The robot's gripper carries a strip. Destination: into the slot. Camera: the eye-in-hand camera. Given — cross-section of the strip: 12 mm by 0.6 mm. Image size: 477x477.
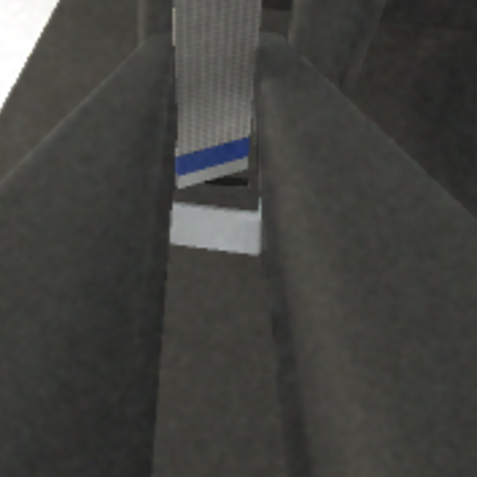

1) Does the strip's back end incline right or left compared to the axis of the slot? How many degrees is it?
right, 2.9 degrees
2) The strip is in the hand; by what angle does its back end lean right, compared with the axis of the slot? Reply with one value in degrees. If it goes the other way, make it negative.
2.9
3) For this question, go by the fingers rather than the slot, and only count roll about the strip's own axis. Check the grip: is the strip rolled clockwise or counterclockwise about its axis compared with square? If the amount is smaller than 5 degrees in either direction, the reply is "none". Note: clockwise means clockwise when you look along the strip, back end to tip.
counterclockwise
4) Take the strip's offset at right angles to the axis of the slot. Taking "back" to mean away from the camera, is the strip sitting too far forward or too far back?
too far forward
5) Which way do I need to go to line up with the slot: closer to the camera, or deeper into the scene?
Deeper into the scene.
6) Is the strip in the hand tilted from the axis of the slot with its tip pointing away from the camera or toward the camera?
toward
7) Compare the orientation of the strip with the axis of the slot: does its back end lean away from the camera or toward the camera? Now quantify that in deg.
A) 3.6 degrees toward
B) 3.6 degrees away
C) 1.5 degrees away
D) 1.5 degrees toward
B
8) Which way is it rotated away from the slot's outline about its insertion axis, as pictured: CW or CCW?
CCW
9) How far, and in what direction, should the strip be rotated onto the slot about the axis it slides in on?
25.7 degrees clockwise
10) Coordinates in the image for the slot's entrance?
x=213, y=178
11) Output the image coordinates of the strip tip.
x=212, y=177
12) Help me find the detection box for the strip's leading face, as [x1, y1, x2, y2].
[177, 165, 247, 188]
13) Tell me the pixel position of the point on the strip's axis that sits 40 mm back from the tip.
x=217, y=26
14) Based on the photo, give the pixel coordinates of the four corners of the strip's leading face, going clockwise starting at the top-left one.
x=177, y=185, x=245, y=165, x=247, y=169, x=178, y=188
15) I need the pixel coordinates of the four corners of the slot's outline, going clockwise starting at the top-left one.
x=180, y=170, x=248, y=178, x=247, y=187, x=179, y=179
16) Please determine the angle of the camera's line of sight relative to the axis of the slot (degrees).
24.8 degrees
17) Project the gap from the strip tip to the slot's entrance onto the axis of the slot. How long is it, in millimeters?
22.9 mm
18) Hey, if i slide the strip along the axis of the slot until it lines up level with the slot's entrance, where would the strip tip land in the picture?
x=215, y=231
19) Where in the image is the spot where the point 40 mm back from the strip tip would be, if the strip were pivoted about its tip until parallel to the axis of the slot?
x=203, y=42
